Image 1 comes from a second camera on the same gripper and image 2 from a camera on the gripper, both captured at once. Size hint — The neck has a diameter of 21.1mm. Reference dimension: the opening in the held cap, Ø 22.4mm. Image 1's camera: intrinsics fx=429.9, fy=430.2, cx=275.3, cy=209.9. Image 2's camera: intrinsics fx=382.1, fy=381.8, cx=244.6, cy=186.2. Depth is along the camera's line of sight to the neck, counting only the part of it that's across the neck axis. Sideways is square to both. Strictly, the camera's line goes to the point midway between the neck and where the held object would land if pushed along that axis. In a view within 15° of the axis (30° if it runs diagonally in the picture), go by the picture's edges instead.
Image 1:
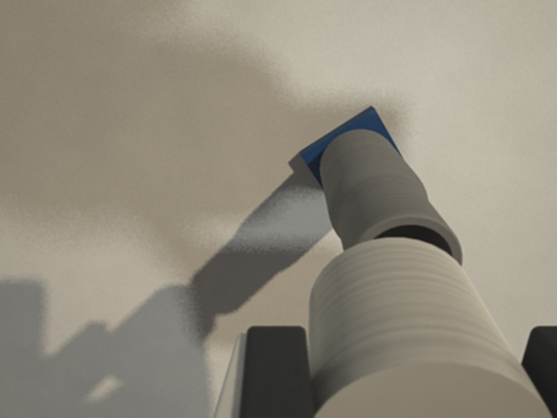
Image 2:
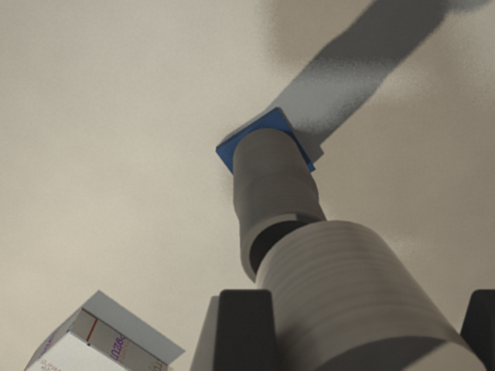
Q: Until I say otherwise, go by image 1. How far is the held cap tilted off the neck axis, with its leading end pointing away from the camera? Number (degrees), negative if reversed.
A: +1
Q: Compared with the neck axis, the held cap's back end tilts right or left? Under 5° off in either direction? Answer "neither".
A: neither
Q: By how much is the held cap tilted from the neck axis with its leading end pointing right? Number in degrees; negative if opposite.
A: +3
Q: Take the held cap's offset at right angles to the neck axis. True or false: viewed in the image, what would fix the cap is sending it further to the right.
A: True
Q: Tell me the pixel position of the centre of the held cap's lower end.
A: (389, 308)
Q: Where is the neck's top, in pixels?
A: (405, 266)
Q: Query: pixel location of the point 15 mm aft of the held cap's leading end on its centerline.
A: (406, 376)
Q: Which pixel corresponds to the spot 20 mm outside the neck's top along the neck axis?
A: (439, 338)
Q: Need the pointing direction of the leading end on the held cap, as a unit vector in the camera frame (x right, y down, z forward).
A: [0.09, -0.39, 0.92]
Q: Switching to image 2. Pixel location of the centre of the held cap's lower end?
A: (325, 281)
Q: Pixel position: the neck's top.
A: (289, 255)
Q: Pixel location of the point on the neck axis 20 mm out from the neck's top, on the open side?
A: (305, 323)
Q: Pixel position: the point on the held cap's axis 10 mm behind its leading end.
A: (342, 319)
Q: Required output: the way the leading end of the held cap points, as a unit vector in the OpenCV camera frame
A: [-0.09, -0.40, 0.91]
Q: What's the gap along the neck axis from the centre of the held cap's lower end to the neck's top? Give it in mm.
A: 11 mm
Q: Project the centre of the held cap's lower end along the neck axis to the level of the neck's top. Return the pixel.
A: (313, 249)
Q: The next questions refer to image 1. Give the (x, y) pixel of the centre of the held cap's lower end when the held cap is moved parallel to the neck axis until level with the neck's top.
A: (376, 273)
